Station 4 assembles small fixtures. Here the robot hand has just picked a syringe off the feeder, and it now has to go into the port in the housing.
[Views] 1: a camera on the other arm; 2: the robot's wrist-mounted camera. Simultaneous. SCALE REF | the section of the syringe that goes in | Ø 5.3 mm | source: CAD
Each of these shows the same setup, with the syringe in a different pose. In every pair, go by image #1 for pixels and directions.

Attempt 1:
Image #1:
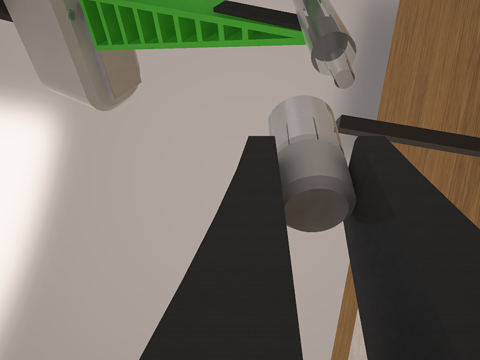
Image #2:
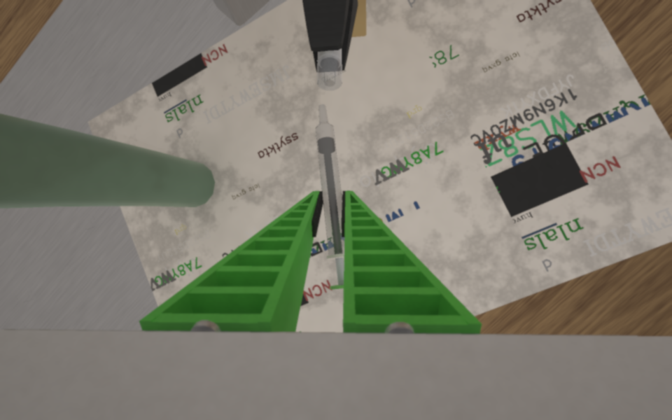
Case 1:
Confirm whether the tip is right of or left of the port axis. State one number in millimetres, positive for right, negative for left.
10.7

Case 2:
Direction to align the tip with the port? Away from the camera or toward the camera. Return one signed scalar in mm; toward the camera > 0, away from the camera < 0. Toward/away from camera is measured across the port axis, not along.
-2.2

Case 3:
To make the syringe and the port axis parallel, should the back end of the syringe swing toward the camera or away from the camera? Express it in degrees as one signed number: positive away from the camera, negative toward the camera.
-6

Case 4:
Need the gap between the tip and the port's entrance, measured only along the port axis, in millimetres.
8.0 mm

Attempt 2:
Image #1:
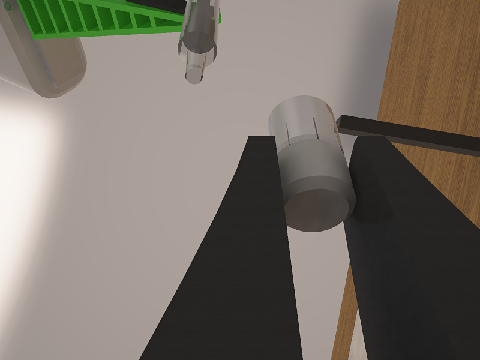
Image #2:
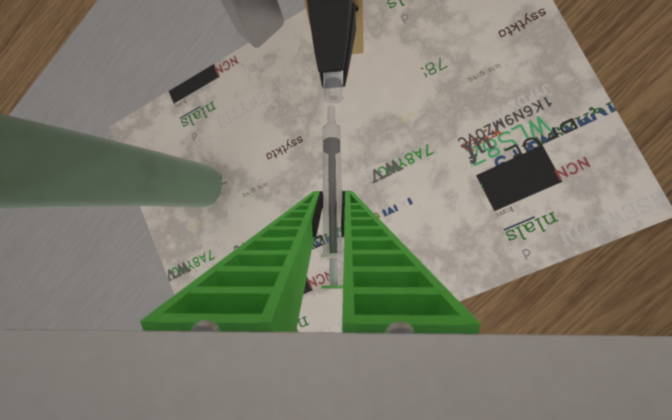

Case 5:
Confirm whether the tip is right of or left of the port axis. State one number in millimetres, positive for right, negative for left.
-23.8

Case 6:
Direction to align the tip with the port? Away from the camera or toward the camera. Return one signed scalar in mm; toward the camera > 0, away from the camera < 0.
1.5

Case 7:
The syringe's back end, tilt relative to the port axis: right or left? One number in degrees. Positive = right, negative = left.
-1

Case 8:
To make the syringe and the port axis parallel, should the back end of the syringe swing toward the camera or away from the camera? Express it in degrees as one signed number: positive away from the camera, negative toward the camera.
-1

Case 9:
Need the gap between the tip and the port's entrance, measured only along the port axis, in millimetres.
21.6 mm

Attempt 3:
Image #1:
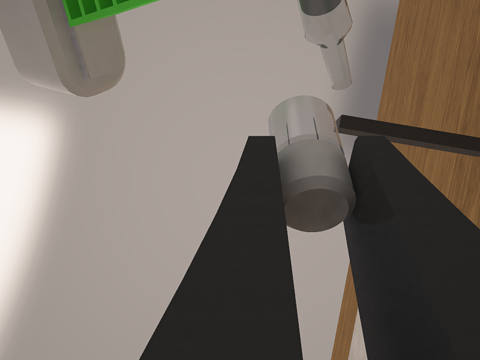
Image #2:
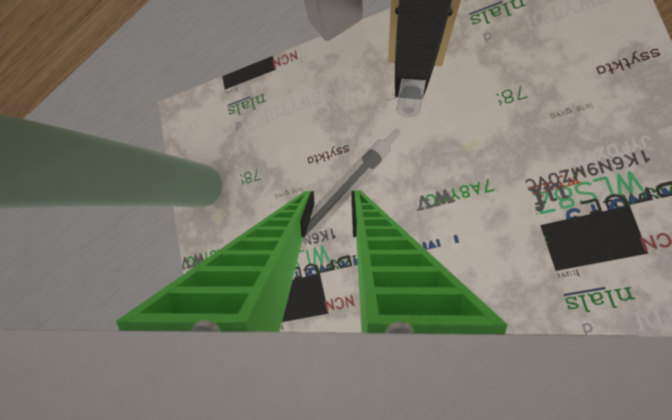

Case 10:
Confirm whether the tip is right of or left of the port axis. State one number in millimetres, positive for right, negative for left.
10.0

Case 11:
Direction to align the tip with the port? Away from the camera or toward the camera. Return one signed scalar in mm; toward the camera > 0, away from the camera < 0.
-0.8

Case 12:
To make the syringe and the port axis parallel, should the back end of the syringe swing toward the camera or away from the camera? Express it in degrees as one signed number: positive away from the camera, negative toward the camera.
30

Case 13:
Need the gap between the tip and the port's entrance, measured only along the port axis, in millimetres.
8.4 mm

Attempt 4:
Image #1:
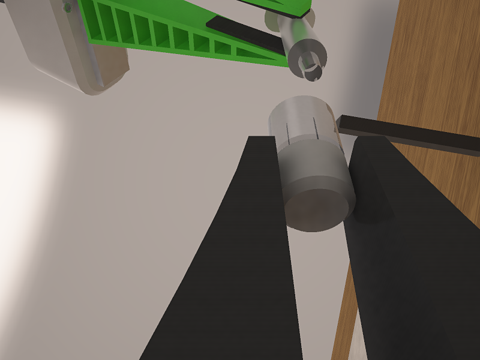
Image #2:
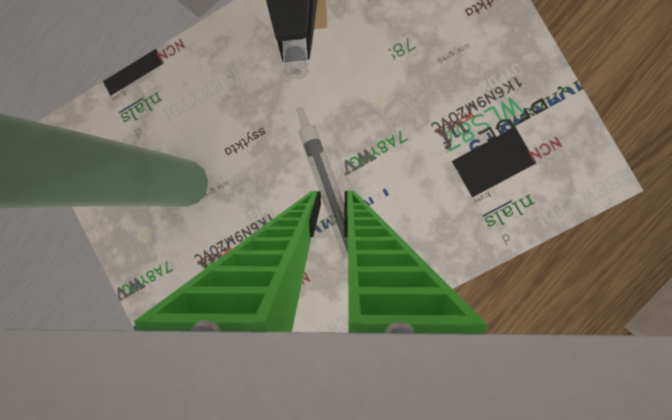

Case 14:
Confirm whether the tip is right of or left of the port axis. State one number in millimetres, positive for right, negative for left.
4.9

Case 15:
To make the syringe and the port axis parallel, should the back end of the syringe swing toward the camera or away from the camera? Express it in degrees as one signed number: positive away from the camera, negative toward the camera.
-15

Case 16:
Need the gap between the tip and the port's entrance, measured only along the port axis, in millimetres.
20.3 mm
